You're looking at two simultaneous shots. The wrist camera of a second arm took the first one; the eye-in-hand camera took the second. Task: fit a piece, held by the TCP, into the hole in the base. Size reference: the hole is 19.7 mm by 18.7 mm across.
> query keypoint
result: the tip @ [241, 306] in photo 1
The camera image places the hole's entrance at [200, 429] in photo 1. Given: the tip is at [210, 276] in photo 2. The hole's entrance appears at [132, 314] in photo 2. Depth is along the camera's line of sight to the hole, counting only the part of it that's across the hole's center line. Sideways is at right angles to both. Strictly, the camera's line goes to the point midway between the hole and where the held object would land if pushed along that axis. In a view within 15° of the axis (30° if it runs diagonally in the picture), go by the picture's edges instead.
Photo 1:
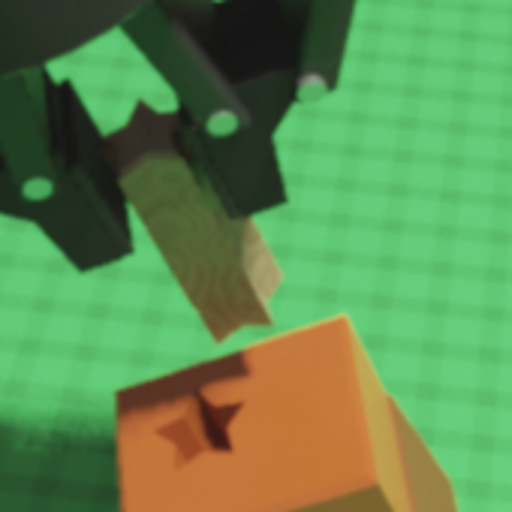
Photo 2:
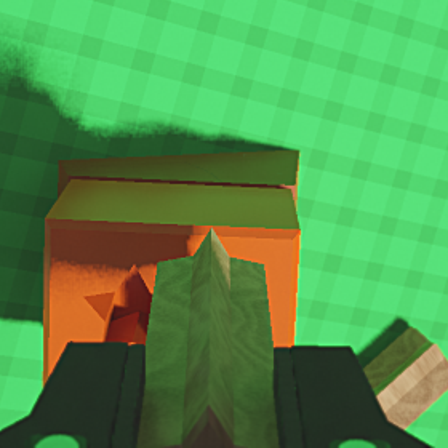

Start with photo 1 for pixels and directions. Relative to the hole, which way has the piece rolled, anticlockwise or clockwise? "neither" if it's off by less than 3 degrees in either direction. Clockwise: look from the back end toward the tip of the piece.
neither
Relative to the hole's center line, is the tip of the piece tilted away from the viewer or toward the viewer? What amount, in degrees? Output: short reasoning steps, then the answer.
If it were straight, the piece would be seen about 45° from end-on
It's seen about 40° from end-on
Its back end leans 45 - 40 = 5° toward the viewer, so its tip points away from the viewer
Answer: 5 degrees away
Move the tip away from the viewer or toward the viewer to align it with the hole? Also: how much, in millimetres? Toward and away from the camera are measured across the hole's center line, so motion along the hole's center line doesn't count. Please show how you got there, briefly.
Photo 1: tip at [241, 306], hole at [200, 429]
Photo 2: tip at [210, 276], hole at [132, 314]
Let g be the gap along the axis, d the offset away from photo 1's camera, and s the offset to the right in photo 1
s ≈ 18.6 mm
In photo 1 it looks 15.4 mm out along the axis: 0.68 g + 0.73 d - 0.03 s = 15.4
In photo 2 it looks -9.6 mm out along the axis: 0.42 g - 0.78 d - 0.46 s = -9.6
Solving: g = 14.0 mm, d = 8.9 mm
Answer: 8.9 mm toward
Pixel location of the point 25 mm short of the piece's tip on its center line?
[197, 229]
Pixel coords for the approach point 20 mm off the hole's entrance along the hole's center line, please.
[161, 366]
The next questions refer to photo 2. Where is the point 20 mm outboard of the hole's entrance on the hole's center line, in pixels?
[119, 363]
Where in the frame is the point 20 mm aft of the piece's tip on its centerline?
[209, 337]
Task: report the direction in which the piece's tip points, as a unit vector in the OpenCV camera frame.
[0.00, -0.23, 0.97]
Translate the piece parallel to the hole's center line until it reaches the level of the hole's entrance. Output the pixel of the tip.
[212, 249]
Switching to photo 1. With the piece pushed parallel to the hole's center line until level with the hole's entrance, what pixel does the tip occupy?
[265, 351]
